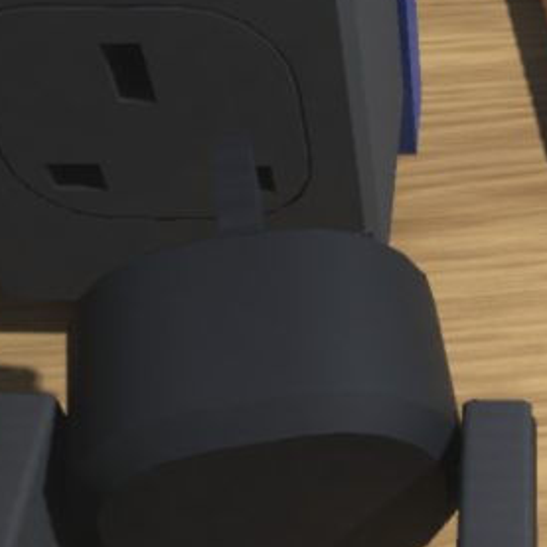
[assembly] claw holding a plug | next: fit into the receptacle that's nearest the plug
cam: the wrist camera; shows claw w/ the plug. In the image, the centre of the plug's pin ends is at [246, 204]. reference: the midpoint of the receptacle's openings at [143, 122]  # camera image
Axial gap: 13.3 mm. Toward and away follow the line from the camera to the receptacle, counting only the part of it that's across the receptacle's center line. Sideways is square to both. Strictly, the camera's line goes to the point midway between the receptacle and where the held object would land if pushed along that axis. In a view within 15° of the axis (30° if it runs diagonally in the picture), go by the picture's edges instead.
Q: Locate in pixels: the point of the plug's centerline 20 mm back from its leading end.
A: [261, 342]
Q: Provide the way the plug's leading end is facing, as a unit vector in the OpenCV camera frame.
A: [-0.19, -0.81, 0.55]
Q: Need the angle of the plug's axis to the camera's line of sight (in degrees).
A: 47 deg
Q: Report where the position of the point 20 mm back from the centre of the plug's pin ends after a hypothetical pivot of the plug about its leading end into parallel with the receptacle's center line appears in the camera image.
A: [219, 339]
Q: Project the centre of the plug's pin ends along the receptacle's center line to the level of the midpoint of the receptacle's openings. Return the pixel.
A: [261, 126]
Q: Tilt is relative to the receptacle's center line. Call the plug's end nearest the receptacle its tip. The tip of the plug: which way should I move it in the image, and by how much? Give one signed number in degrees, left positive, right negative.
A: -12°
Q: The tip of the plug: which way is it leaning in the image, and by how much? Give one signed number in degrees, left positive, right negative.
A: 12°
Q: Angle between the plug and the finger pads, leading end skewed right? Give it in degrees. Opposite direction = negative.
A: -12
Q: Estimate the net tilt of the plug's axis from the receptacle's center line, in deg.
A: 12 deg
